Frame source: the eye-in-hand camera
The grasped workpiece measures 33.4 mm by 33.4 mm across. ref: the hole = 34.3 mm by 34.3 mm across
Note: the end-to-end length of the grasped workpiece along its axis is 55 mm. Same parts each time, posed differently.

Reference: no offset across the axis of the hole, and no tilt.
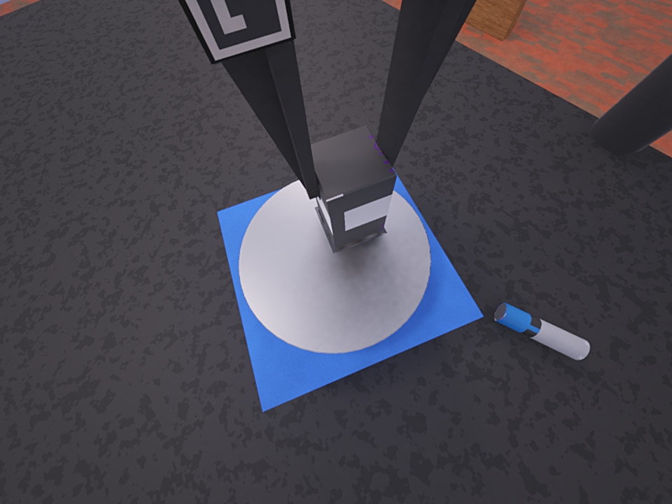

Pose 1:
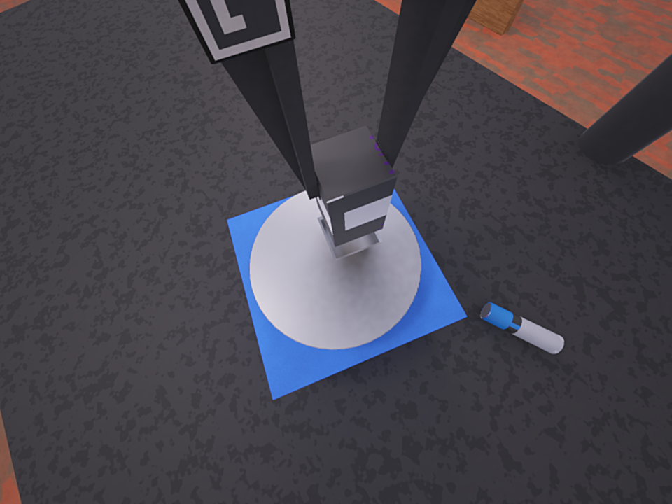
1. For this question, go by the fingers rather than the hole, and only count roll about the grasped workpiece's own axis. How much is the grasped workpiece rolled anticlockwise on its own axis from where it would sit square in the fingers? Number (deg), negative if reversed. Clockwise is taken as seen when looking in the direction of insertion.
0
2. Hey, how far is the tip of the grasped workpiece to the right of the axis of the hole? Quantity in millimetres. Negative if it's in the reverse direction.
0
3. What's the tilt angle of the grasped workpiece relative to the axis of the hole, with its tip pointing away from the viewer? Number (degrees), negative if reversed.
0
